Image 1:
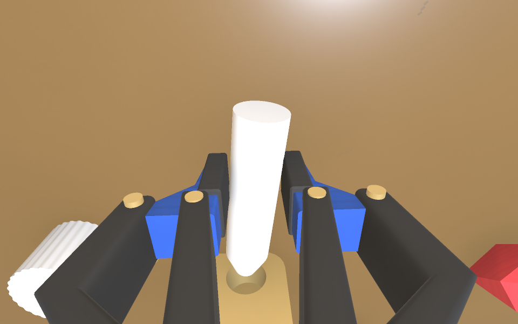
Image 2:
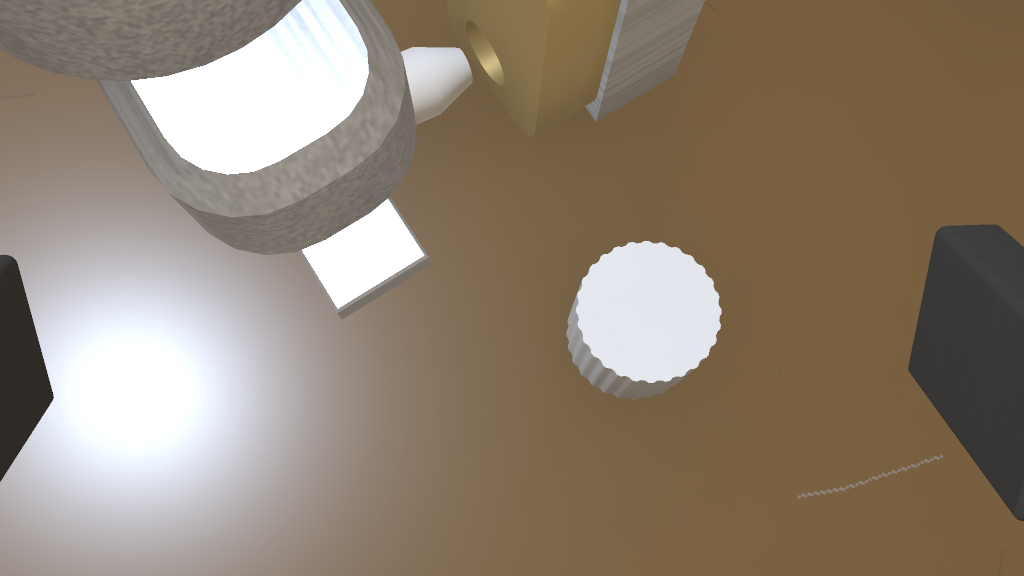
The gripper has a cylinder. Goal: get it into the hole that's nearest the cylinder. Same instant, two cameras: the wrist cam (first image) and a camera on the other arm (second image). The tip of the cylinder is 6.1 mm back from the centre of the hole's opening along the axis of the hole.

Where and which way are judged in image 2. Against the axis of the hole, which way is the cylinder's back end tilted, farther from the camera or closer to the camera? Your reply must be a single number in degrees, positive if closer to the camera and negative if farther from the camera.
0

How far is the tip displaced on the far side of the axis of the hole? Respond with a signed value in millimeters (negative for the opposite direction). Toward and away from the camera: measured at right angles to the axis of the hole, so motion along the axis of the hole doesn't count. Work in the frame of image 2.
0.0

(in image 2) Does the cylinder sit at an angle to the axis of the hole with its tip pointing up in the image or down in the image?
down

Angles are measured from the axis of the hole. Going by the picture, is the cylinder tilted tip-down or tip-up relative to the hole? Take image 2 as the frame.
tip-down

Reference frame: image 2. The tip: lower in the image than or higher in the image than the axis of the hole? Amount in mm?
0.1 mm lower

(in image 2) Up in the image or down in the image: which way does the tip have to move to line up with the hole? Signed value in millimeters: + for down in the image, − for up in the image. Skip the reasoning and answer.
-0.1
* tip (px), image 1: (245, 267)
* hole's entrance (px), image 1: (246, 276)
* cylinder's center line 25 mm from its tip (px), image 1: (249, 226)
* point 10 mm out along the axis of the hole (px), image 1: (245, 261)
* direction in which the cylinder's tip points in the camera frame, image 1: [-0.10, 0.84, 0.53]
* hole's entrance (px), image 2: (485, 53)
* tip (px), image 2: (464, 65)
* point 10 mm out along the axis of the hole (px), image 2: (451, 72)
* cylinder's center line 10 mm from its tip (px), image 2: (428, 80)
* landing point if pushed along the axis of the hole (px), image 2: (485, 53)
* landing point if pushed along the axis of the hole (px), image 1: (246, 276)
